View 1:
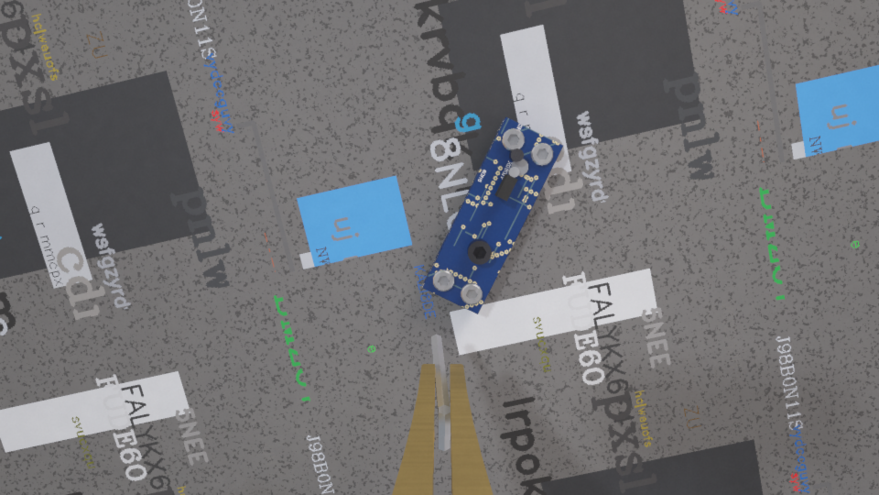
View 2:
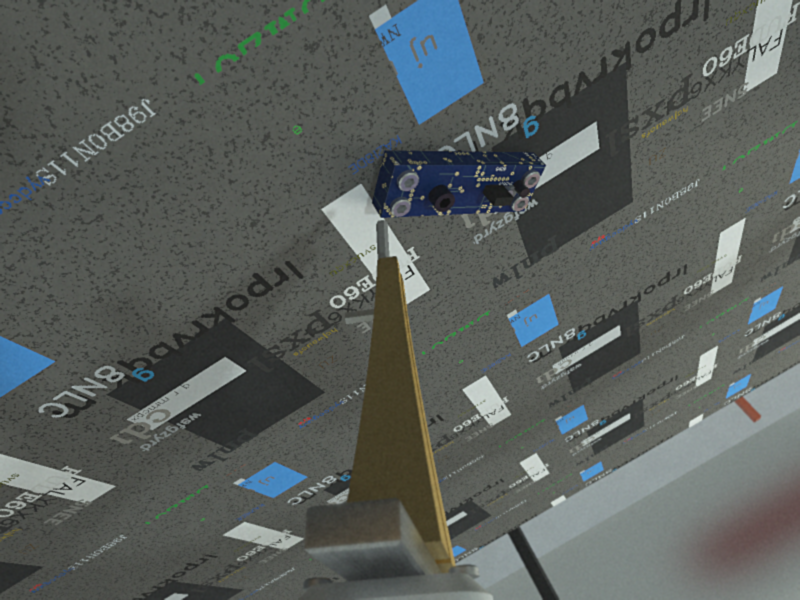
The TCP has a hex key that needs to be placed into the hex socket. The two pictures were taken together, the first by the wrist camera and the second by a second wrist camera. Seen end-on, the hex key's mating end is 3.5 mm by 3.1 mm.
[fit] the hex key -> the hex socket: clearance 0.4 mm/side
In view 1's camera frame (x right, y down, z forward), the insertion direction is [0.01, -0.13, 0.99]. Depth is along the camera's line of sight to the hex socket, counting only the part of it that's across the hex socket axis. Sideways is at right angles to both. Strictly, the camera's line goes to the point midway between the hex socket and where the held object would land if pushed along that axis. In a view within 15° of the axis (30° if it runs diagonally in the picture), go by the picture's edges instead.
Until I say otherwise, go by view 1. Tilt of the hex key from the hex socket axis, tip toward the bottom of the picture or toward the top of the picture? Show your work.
Tip at (436, 338)
30 mm back along its center line: (444, 411)
If it were straight, that would be at (433, 374)
The difference has a component of 39.8 px toward the bottom of the picture
At about 3.8 px/mm, that's 39.8 / 3.8 = 10.5 mm
Its tail end leans asin(10.5 / 30) = 20° that way, so its tip points toward the top of the picture
Final answer: up

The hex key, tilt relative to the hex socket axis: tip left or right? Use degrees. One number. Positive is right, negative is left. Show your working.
Tip at (436, 338)
30 mm back along its center line: (444, 411)
If it were straight, that would be at (433, 374)
The difference has a component of 10.5 px right
At about 3.97 px/mm, that's 10.5 / 3.97 = 2.6 mm
Its tail end leans asin(2.6 / 30) = 5° that way, so its tip points left
Final answer: -5

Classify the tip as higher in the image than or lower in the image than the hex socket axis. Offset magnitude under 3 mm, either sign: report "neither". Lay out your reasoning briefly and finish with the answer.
Tip at (436, 338), hex socket at (479, 252)
Gap along the axis ≈ 10.7 mm
Pushed straight in, it lands at (436, 328)
Its miss has a component of 75.7 px toward the bottom of the picture
Scale that way ≈ 3.09 px/mm
Offset = 75.7 / 3.09 = 24.5 mm
Final answer: lower

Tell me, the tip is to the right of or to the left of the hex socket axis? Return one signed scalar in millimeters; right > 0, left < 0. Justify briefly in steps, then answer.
Tip at (436, 338), hex socket at (479, 252)
Gap along the axis ≈ 10.7 mm
Pushed straight in, it lands at (436, 328)
Its miss has a component of 42.4 px left
Scale that way ≈ 3.15 px/mm
Offset = 42.4 / 3.15 = 13.5 mm
Final answer: -13.5

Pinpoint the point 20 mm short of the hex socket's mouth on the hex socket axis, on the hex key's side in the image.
(483, 263)

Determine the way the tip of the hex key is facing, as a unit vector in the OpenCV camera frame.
[-0.08, -0.47, 0.88]

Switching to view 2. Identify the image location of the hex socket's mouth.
(445, 203)

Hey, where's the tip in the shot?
(381, 223)

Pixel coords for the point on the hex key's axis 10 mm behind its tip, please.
(383, 249)

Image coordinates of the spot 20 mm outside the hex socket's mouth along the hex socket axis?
(472, 240)

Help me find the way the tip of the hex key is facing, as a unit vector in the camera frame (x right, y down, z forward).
[-0.06, -0.84, 0.54]

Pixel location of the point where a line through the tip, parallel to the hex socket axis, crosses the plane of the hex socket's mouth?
(369, 202)

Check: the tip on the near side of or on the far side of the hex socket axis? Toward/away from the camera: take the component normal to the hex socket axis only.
near side

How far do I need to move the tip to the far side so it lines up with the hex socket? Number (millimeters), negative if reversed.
19.7
